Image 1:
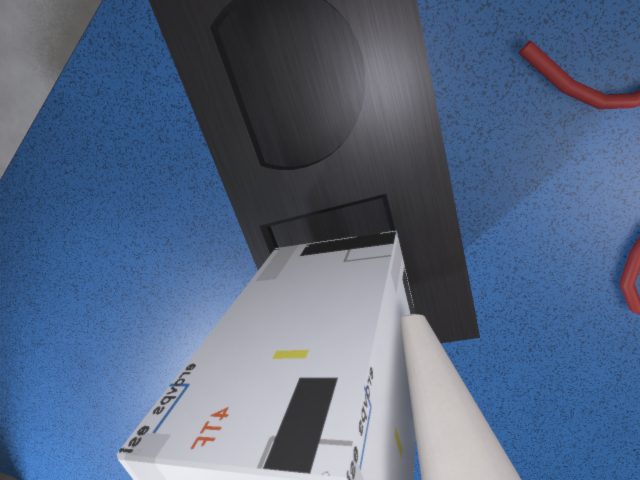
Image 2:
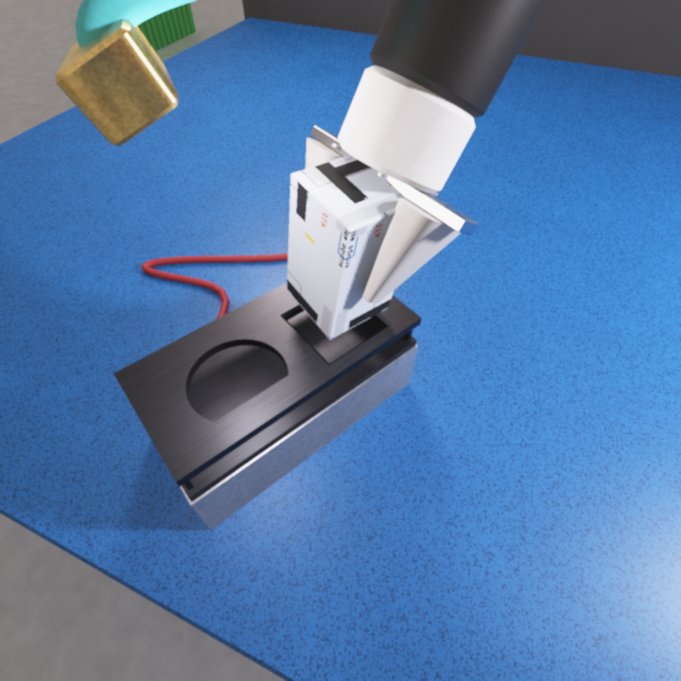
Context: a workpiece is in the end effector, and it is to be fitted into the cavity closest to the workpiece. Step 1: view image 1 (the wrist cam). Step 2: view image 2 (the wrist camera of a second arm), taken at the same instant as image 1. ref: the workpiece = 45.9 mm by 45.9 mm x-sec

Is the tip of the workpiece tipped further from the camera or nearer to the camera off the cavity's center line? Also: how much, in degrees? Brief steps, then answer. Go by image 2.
If it were straight, the workpiece would be seen about 45° from end-on
It's seen about 41° from end-on
Its tail end leans 45 - 41 = 4° nearer to the camera, so its tip points further from the camera
=> 4° further

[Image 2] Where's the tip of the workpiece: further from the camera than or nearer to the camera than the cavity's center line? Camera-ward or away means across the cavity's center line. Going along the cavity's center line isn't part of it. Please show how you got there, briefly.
Image 2: tip at (337, 299), cavity at (335, 319)
Image 1: tip at (348, 292), cavity at (338, 268)
Let g be the gap along the axis, d the offset away from image 2's camera, and s the offset to the right in image 2
s ≈ 1.2 mm
In image 2 it looks 12.7 mm out along the axis: 0.67 g + 0.74 d = 12.7
In image 1 it looks 5.8 mm across the axis (right is positive): 0.98 d - 0.18 s = 5.8
Solving: g = 12.2 mm, d = 6.1 mm
=> further

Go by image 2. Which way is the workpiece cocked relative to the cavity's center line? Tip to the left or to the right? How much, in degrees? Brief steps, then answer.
Tip at (337, 299)
50 mm back along its center line: (348, 239)
If it were straight, that would be at (336, 234)
The difference has a component of 11.7 px to the right
At about 1.86 px/mm, that's 11.7 / 1.86 = 6.3 mm
Its tail end leans asin(6.3 / 50) = 7° that way, so its tip points to the left
=> 7° left

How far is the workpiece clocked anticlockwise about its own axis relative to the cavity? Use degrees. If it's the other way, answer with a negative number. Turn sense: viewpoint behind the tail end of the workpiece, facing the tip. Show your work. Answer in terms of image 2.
Across its tip, its midline runs from (316, 276) to (359, 323)
Matched to the cavity, that would run from (316, 277) to (359, 322)
So it's rolled about 2° clockwise
=> -2

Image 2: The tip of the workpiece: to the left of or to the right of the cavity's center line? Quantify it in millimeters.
1.2 mm right
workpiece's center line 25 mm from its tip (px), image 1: (333, 336)
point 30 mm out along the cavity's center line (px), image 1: (328, 309)
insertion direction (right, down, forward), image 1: [0.15, -0.39, 0.91]
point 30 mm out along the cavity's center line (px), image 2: (335, 285)
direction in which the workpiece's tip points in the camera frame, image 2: [-0.13, 0.57, 0.81]
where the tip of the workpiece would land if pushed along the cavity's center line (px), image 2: (337, 312)
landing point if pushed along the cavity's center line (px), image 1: (351, 276)

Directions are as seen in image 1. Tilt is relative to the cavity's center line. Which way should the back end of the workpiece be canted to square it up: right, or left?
It should be canted right.

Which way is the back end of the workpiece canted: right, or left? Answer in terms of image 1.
It's canted left.

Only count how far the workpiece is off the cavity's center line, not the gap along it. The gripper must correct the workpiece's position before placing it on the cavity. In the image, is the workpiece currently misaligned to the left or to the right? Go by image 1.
To the right
